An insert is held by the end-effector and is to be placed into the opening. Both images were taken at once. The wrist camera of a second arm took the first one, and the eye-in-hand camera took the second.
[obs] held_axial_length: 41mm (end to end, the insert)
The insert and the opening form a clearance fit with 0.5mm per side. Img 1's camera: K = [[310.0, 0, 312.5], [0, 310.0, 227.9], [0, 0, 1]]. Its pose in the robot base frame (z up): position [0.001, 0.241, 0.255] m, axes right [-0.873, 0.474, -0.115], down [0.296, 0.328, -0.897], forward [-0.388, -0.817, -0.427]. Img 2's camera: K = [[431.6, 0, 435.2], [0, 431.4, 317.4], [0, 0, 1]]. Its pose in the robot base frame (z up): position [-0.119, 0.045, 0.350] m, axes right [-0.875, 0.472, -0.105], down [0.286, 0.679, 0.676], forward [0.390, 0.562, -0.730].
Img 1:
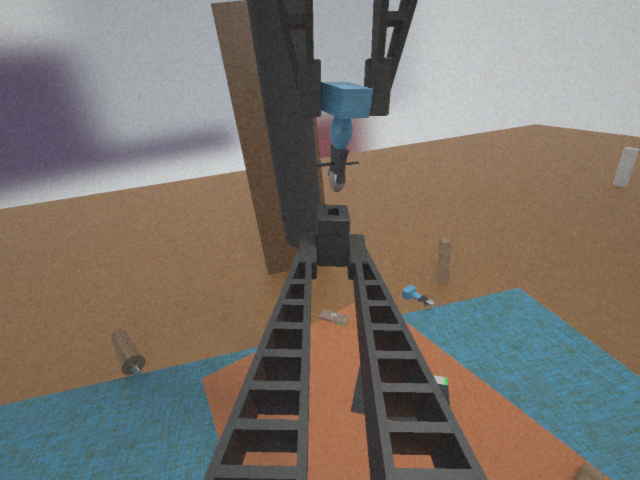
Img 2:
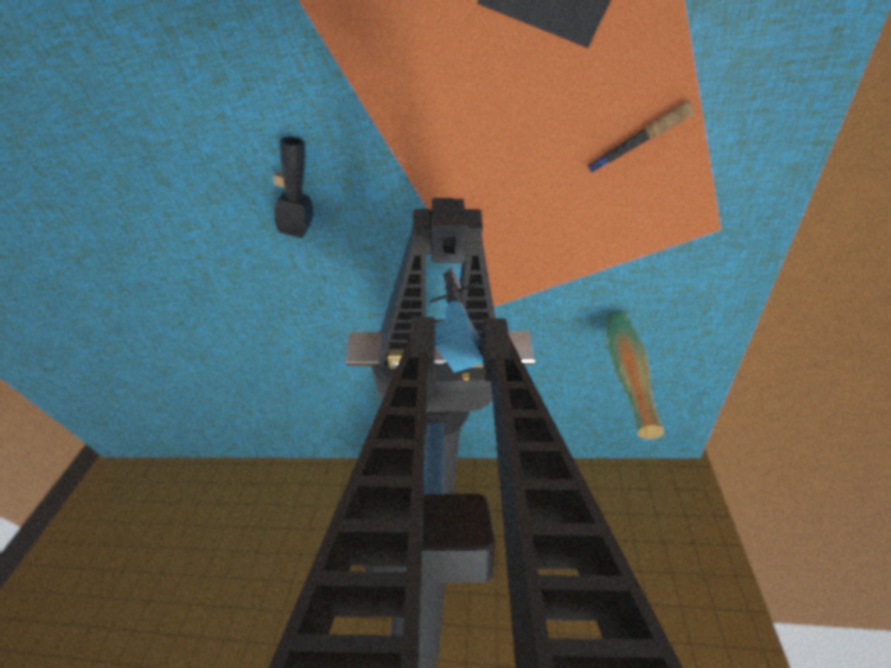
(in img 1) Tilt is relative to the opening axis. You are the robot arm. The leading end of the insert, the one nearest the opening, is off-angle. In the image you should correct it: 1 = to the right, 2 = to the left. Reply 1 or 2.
1
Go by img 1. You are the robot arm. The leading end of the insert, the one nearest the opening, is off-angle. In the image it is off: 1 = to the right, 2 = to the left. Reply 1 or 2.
2
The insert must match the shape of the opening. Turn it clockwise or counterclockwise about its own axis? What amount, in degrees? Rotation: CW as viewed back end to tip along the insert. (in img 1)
clockwise, 25°
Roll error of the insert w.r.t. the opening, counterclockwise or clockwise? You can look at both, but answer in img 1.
counterclockwise
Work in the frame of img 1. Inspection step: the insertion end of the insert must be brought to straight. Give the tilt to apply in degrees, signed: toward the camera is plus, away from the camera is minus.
5°
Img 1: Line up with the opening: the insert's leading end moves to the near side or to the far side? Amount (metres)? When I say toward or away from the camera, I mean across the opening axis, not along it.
far side, 0.005 m
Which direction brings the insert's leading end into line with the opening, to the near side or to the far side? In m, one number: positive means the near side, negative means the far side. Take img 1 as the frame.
-0.005
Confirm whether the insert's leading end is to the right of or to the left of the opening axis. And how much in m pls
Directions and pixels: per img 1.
0.000 m
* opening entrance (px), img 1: [333, 211]
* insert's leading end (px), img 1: [335, 190]
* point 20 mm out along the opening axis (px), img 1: [335, 168]
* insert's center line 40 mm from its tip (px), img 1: [345, 87]
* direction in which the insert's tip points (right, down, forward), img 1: [-0.06, 0.85, 0.52]
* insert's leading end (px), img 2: [450, 272]
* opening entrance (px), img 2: [449, 245]
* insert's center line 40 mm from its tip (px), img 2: [461, 352]
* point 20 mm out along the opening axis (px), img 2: [451, 275]
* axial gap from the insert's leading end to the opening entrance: 0.012 m
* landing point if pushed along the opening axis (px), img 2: [449, 254]
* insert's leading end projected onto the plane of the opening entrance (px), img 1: [334, 215]
